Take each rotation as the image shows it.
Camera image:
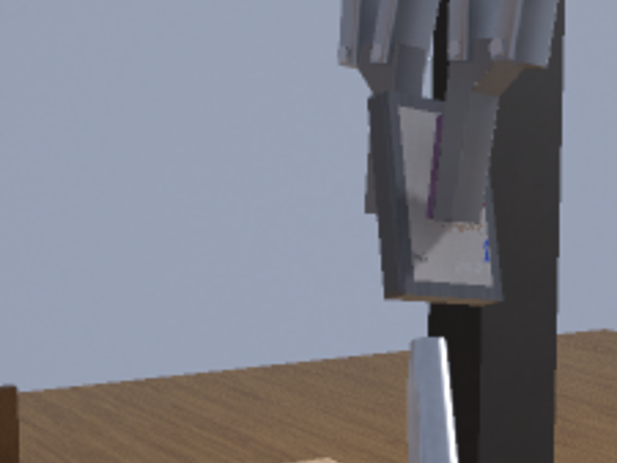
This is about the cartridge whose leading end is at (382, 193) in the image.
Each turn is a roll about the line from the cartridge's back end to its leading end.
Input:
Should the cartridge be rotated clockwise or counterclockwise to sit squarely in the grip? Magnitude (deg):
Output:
clockwise, 16 deg

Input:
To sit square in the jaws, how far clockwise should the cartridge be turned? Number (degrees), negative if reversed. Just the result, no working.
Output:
16
